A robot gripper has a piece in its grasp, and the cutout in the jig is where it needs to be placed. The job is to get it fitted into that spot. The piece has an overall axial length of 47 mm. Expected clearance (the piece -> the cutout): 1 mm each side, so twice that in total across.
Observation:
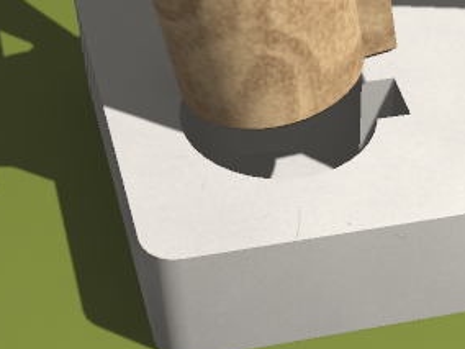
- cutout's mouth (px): (278, 113)
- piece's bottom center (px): (272, 74)
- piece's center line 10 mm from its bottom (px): (260, 21)
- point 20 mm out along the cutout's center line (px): (275, 7)
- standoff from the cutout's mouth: 4.4 mm
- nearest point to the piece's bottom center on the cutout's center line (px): (278, 90)
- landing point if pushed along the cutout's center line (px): (273, 96)
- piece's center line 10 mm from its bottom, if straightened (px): (271, 21)
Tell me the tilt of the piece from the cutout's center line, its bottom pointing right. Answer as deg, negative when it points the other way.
10.0
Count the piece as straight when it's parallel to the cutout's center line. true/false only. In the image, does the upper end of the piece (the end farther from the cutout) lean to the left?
true
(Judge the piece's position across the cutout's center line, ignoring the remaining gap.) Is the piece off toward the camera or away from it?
away
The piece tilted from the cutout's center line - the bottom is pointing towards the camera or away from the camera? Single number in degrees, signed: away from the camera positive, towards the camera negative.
-1.3
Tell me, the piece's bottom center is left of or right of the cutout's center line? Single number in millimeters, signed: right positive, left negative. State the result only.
-0.8
